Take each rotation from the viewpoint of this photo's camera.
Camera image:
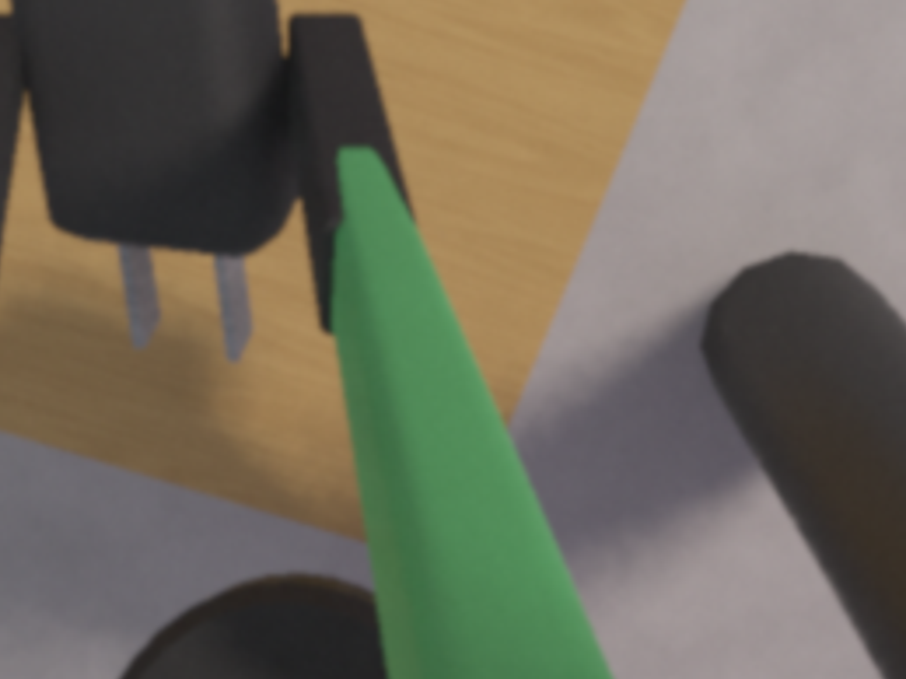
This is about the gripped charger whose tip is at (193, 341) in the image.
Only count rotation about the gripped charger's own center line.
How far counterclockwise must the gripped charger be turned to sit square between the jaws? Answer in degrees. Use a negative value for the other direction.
21

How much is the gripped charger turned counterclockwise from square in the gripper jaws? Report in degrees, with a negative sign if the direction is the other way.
-21

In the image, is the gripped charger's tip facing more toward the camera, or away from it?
Away
